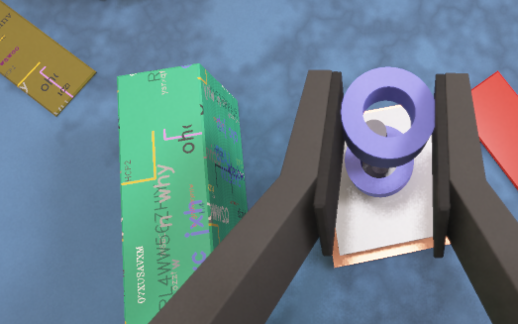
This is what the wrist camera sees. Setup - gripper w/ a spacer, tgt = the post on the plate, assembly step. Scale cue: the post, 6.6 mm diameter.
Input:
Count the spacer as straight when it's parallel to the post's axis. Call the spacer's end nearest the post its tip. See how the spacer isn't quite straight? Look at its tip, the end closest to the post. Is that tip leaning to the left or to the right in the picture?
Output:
Left
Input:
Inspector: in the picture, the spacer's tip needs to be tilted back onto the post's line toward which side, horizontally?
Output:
Right
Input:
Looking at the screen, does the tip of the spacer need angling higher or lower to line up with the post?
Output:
Higher
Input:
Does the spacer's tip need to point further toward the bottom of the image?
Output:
No
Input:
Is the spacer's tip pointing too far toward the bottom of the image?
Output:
Yes
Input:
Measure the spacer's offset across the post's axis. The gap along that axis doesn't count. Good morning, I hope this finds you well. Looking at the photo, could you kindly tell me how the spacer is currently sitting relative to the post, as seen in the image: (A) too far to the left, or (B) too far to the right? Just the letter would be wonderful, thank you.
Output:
B
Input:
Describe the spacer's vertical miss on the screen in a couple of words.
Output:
Too far up
